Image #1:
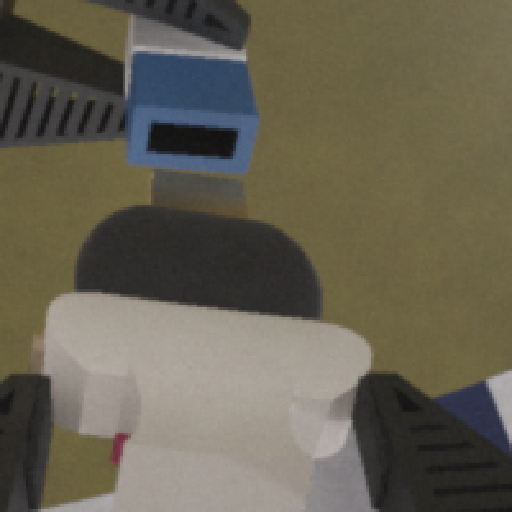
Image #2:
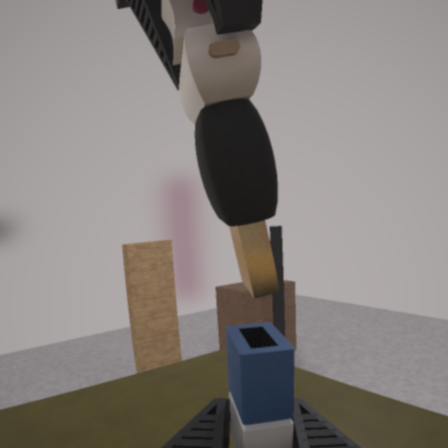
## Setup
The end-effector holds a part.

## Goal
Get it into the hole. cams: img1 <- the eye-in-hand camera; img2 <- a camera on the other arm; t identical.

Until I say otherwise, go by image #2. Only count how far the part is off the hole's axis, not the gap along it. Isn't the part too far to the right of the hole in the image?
Yes
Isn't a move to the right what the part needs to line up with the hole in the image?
No
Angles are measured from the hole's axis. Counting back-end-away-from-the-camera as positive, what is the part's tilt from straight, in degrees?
-7 degrees
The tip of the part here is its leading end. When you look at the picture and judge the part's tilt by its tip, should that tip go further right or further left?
The tip should go further left.
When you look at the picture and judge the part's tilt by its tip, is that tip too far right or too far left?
The tip is too far right.
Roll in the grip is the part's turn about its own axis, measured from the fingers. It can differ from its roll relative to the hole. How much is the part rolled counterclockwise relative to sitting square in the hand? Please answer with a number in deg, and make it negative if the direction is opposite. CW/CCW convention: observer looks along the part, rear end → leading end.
-9
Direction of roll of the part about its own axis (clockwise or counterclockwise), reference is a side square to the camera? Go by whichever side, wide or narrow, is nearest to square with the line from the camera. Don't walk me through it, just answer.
Counterclockwise
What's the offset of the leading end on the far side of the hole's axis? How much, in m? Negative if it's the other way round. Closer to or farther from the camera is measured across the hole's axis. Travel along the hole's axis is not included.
0.000
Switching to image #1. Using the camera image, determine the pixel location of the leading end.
[194, 189]
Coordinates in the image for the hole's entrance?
[192, 140]
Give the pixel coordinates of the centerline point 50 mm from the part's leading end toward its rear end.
[202, 362]
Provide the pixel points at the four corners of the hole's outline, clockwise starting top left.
[150, 121], [239, 129], [233, 159], [146, 152]
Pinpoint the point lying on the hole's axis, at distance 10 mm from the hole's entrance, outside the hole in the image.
[196, 173]
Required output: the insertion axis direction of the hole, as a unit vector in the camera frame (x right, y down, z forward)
[-0.04, -0.58, 0.82]
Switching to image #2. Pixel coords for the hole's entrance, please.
[257, 336]
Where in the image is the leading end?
[259, 286]
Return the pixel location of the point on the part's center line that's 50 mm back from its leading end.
[214, 89]
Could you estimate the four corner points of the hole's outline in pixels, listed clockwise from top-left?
[238, 328], [262, 326], [278, 345], [250, 348]
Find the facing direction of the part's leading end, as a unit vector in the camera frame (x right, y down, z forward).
[0.22, 0.91, 0.36]
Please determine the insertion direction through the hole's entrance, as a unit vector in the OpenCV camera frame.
[0.03, 0.97, 0.25]
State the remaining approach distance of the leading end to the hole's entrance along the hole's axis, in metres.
0.013 m
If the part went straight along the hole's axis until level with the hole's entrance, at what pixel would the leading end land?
[260, 336]
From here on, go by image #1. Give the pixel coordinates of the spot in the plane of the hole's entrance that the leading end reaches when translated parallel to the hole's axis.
[189, 144]
